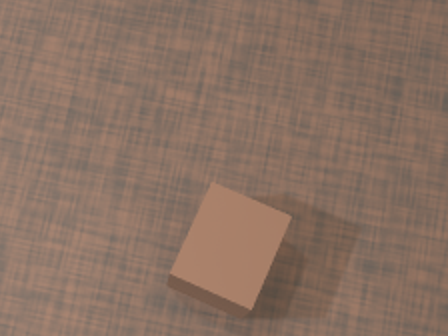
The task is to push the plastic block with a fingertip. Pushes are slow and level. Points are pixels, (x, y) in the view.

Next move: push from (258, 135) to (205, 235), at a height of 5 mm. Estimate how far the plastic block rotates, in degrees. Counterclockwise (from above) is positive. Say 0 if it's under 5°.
39
